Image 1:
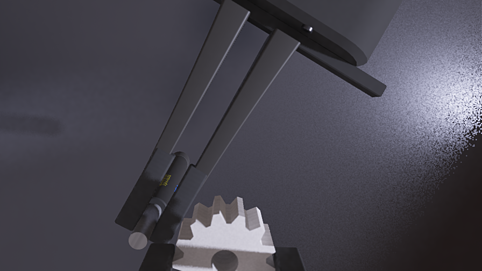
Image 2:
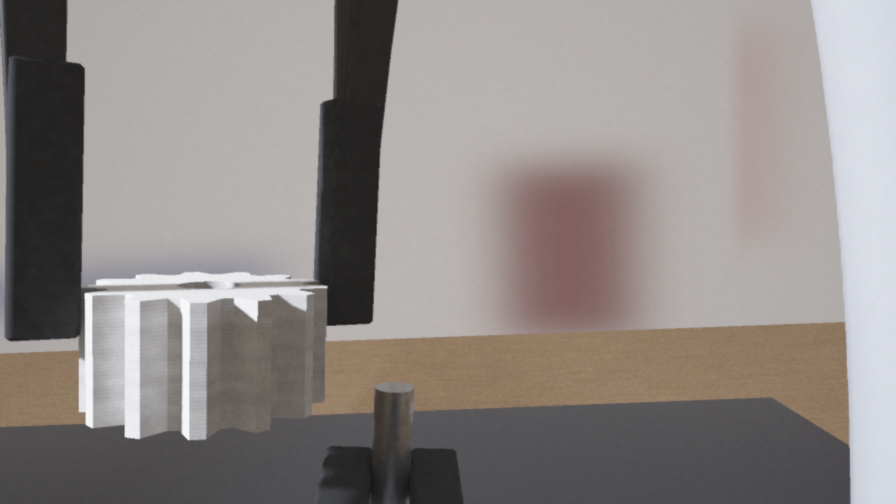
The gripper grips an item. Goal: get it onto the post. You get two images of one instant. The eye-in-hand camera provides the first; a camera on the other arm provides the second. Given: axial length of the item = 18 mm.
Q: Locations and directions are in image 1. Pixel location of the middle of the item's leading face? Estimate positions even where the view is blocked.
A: (224, 238)
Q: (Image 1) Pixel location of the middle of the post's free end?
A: (137, 240)
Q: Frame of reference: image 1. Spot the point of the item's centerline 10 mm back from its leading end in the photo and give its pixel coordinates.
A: (224, 251)
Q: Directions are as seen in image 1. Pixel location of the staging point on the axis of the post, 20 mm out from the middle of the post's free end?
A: (123, 268)
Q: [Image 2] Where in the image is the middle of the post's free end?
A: (394, 387)
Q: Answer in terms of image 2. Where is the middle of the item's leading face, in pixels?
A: (208, 400)
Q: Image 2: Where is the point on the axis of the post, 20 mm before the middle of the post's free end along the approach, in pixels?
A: (399, 280)
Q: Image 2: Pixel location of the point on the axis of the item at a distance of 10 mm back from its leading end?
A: (209, 337)
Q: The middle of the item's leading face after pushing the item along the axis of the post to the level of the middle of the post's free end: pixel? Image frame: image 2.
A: (208, 413)
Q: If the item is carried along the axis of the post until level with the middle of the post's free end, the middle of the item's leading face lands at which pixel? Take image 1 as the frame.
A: (224, 236)
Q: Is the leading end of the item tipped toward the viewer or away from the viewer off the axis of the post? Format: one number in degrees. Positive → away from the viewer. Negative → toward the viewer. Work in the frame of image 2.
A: 0
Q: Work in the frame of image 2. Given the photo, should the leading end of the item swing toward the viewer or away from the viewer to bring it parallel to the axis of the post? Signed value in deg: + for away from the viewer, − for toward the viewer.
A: 0
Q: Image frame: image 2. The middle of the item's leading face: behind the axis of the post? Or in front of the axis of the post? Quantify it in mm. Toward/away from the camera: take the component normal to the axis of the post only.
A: 15 mm in front
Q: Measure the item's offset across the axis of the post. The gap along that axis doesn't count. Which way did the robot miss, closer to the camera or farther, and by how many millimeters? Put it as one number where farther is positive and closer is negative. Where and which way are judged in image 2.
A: -15 mm
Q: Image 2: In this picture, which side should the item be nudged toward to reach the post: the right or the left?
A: It should be nudged toward the right.
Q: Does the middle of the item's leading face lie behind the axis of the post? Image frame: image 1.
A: No
